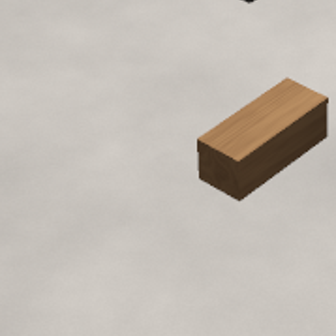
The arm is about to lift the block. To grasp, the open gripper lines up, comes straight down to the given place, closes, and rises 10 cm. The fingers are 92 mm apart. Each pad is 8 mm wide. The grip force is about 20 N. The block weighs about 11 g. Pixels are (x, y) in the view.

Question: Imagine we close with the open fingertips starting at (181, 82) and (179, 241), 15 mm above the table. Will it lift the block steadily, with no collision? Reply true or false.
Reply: false
